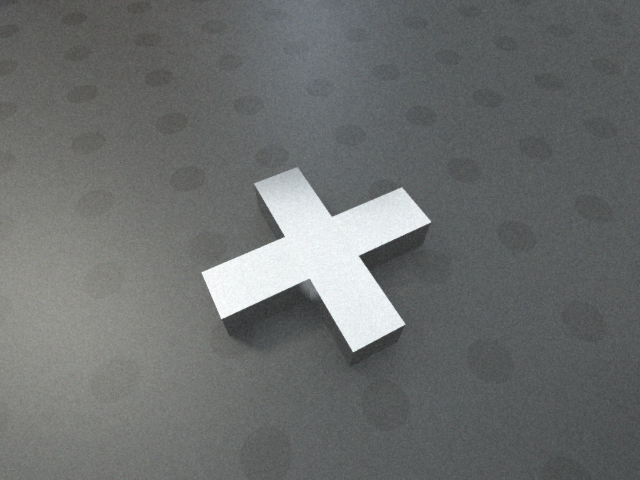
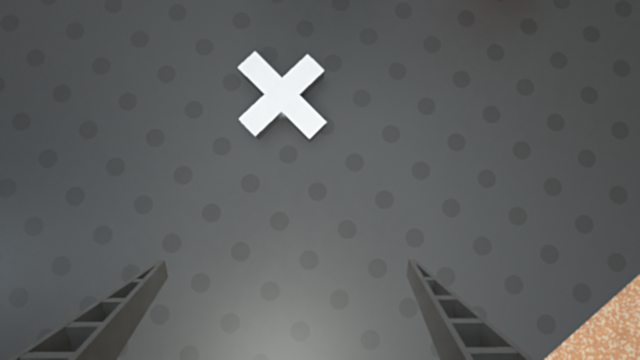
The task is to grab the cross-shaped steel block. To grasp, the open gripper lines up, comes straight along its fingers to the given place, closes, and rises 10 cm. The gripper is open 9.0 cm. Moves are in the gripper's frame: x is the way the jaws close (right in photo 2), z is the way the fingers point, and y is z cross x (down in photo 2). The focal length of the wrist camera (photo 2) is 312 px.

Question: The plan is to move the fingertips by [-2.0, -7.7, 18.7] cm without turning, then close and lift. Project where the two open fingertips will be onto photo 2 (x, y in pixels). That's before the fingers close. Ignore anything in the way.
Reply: [227, 61] and [332, 61]

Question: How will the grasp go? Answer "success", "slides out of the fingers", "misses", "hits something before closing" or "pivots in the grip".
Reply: misses
